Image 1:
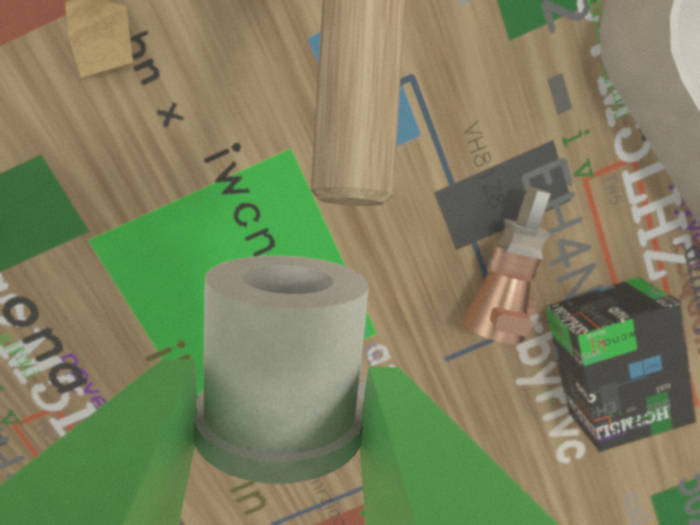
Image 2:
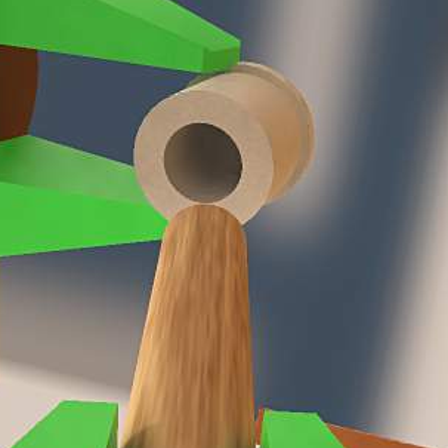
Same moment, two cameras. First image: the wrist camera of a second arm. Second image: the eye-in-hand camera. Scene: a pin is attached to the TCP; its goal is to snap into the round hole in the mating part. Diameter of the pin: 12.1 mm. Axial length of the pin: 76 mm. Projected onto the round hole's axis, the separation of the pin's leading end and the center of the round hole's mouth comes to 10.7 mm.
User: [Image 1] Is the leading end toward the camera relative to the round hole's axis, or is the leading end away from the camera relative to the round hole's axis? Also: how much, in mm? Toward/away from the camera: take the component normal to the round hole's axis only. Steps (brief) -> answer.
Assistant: Image 1: leading end at (351, 201), round hole at (288, 278)
Image 2: leading end at (204, 240), round hole at (202, 163)
Let g be the gap along the axis, d the offset away from image 1's camera, and s the offset to the right in image 1
s ≈ 8.2 mm
In image 1 it looks 11.6 mm out along the axis: 0.95 g + 0.32 d - 0.02 s = 11.6
In image 2 it looks 6.3 mm out along the axis: 0.39 g - 0.65 d + 0.66 s = 6.3
Solving: g = 10.7 mm, d = 5.0 mm
=> away, 5.0 mm
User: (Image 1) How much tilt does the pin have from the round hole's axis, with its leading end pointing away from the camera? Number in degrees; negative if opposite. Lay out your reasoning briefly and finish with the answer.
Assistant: If it were straight, the pin would be seen about 80° from end-on
It's seen about 97° from end-on
Its rear end leans 97 - 80 = 17° away from the camera, so its leading end points toward the camera
=> -17
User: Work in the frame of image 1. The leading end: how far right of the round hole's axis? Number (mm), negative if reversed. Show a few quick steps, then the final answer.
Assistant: Leading end at (351, 201), round hole at (288, 278)
Gap along the axis ≈ 10.7 mm
Pushed straight in, it lands at (345, 271)
Its miss has a component of 55.9 px right
Scale that way ≈ 6.84 px/mm
Offset = 55.9 / 6.84 = 8.2 mm
=> 8.2
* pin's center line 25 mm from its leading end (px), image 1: (361, 31)
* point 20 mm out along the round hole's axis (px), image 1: (296, 133)
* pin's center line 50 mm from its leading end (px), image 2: (191, 421)
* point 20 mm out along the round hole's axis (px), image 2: (155, 196)
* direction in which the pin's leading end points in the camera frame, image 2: [-0.09, -0.35, 0.93]
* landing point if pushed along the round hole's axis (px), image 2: (226, 219)
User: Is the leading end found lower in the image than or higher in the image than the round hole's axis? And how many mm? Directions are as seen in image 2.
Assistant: lower, 8.9 mm
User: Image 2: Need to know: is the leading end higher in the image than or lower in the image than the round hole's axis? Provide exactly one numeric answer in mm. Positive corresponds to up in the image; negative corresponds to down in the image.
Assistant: -8.9
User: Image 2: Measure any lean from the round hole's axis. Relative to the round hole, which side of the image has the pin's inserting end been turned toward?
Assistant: Left
